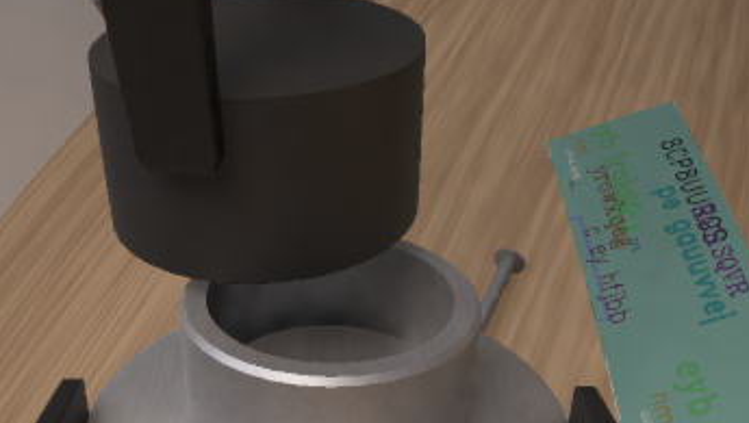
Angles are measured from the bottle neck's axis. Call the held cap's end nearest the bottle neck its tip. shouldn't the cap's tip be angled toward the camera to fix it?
yes

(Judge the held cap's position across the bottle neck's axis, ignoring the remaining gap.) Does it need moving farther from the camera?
No.

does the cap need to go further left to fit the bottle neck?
no

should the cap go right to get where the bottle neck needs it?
yes

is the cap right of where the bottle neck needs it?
no
